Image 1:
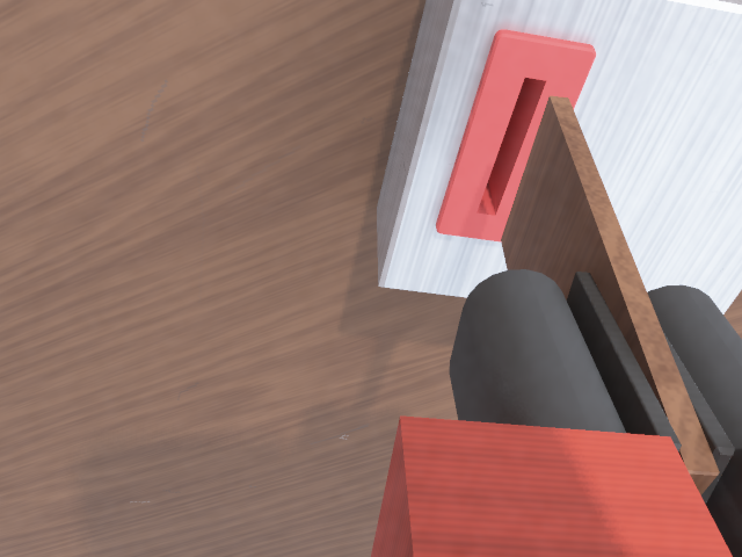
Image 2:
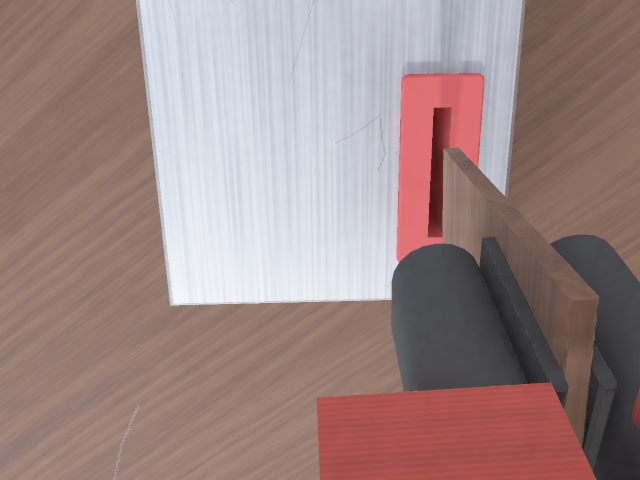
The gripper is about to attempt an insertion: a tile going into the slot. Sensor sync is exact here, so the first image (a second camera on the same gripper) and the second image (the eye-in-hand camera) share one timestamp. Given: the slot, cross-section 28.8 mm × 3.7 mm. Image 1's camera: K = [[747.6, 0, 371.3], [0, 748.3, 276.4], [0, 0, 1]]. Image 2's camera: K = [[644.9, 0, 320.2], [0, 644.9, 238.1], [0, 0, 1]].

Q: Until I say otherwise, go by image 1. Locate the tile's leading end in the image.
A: [531, 173]
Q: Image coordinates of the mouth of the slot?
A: [509, 151]
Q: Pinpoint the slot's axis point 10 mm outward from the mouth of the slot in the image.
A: [517, 185]
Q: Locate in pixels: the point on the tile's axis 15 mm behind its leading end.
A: [549, 233]
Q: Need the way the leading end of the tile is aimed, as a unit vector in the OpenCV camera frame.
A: [-0.01, -0.68, 0.73]
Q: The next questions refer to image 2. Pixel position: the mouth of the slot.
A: [439, 174]
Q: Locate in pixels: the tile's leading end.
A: [449, 217]
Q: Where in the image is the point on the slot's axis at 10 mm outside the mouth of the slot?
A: [448, 188]
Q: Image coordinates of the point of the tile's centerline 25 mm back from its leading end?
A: [481, 268]
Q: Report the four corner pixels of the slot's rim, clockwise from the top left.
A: [433, 107], [451, 107], [444, 237], [427, 237]
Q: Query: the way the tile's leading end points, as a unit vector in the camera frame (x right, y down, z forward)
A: [-0.02, -0.36, 0.93]
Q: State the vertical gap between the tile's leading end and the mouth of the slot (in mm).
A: 13
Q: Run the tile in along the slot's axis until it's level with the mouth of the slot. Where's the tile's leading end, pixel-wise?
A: [437, 196]
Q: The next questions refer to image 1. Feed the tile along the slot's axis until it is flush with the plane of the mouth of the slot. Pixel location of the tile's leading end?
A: [519, 128]
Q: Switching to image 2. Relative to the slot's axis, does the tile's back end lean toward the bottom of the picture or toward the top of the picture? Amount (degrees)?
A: 0°
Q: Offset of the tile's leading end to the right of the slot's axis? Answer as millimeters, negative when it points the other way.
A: 0
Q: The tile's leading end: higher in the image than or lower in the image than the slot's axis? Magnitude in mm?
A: 5 mm lower
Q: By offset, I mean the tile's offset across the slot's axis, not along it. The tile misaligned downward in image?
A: Yes
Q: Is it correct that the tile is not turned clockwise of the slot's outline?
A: Yes
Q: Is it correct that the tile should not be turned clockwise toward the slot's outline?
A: No
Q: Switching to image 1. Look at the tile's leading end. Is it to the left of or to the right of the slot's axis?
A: right
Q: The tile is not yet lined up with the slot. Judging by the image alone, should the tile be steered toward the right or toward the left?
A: Toward the left
